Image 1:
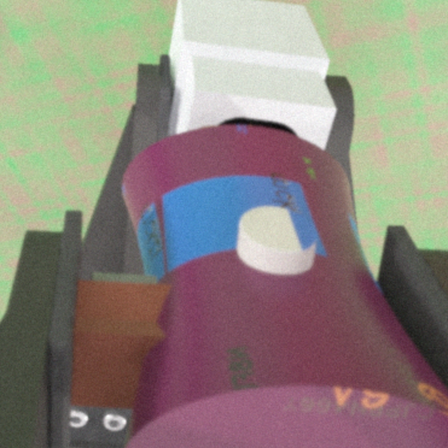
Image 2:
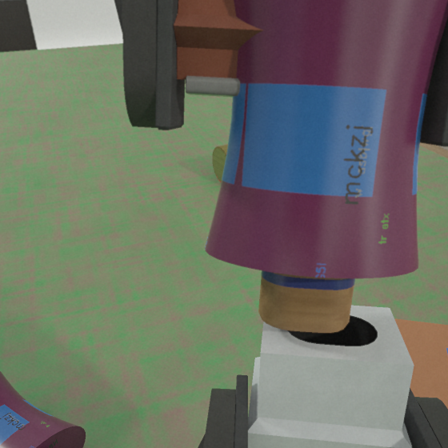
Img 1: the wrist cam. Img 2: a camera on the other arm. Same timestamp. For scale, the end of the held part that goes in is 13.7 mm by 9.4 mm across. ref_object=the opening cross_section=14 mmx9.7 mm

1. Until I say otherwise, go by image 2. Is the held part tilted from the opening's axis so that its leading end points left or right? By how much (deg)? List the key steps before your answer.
Leading end at (302, 318)
30 mm back along its center line: (325, 114)
If it were straight, that would be at (319, 115)
The difference has a component of 5.3 px right
At about 7.71 px/mm, that's 5.3 / 7.71 = 0.7 mm
Its rear end leans asin(0.7 / 30) = 1° that way, so its leading end points left
=> Left, 1°
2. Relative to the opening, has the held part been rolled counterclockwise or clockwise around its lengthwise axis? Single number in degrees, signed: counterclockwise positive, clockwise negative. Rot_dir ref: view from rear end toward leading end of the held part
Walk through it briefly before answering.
Across its leading end, its midline runs from (260, 316) to (344, 321)
Matched to the opening, that would run from (260, 314) to (345, 323)
So it's rolled about 5° counterclockwise
=> 5
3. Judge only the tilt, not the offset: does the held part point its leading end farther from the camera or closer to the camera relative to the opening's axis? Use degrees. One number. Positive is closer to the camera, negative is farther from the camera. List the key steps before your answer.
If it were straight, the held part would be seen about 61° from end-on
It's seen about 66° from end-on
Its rear end leans 66 - 61 = 5° farther from the camera, so its leading end points closer to the camera
=> 5
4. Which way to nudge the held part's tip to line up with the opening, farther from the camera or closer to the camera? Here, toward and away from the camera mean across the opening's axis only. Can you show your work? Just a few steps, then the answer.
Image 2: leading end at (302, 318), opening at (330, 328)
Image 1: leading end at (225, 151), opening at (254, 145)
Let g be the gap along the axis, d the offset away from image 2's camera, and s the offset to the right in image 2
s ≈ -4.3 mm
In image 2 it looks 0.8 mm out along the axis: 0.87 g + 0.49 d + 0.02 s = 0.8
In image 1 it looks 0.2 mm out along the axis: 0.58 g - 0.73 d + 0.37 s = 0.2
Solving: g = 1.7 mm, d = -1.1 mm
=> Farther
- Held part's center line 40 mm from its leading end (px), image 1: (278, 362)
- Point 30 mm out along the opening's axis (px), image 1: (285, 297)
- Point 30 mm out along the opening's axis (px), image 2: (352, 128)
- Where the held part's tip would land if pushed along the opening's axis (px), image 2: (302, 328)
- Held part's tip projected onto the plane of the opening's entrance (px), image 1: (224, 145)
